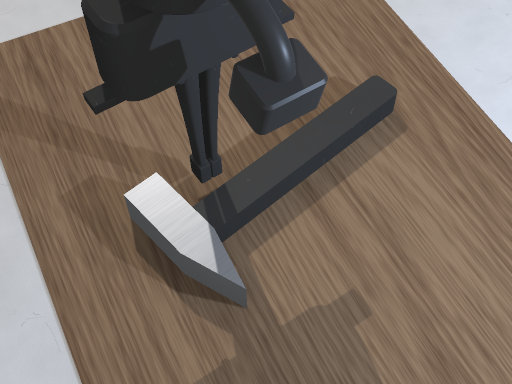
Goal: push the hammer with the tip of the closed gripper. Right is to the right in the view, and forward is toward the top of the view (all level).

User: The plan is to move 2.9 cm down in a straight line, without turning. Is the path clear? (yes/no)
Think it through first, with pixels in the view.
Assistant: Path of the gripper's tip: (207, 171) to (209, 196)
Height above the table: 1.4 cm to -1.5 cm
After 1.5 cm, a finger hits the table at (212, 190).
Answer: no
